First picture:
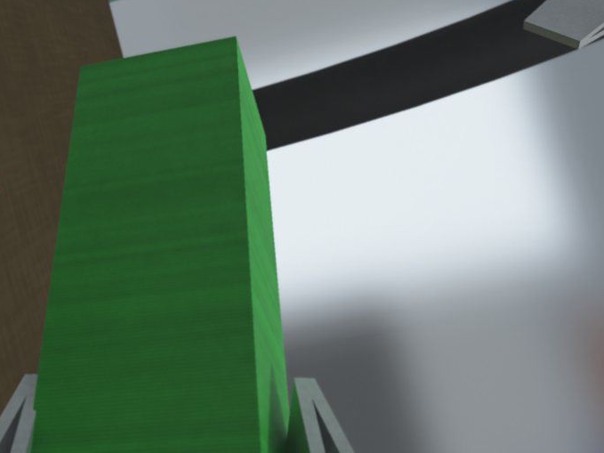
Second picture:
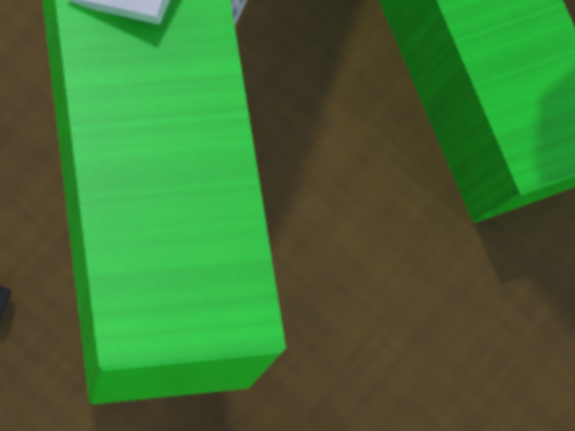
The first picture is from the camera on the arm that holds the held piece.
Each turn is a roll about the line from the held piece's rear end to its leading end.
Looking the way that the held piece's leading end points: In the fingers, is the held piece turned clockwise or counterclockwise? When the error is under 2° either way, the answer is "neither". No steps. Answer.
counterclockwise
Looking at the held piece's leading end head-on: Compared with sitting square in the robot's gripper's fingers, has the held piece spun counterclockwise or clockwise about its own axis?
clockwise
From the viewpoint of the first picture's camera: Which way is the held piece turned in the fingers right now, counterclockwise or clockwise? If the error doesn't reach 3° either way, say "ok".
counterclockwise
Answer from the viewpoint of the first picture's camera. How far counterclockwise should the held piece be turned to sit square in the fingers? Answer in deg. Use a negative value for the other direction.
-16.7
